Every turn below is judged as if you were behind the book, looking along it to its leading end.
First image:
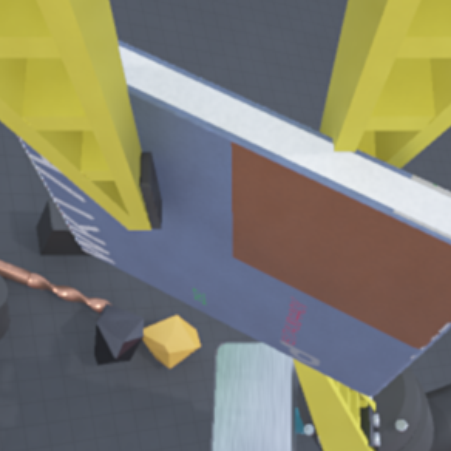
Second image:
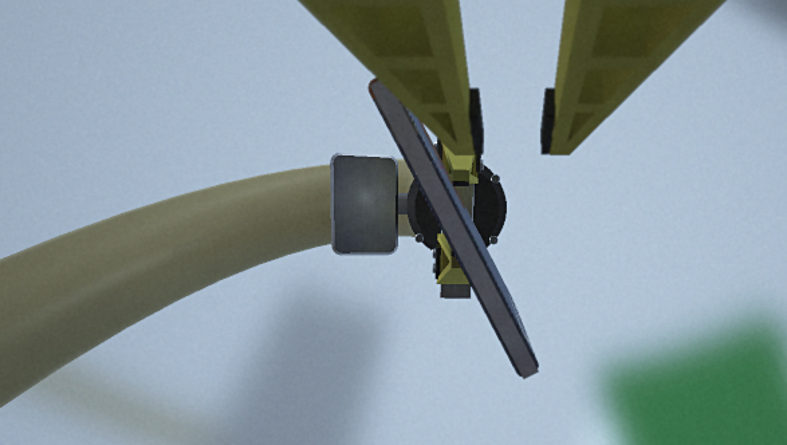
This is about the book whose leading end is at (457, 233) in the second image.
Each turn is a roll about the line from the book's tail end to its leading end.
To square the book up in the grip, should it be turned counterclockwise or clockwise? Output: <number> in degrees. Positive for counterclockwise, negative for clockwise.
29
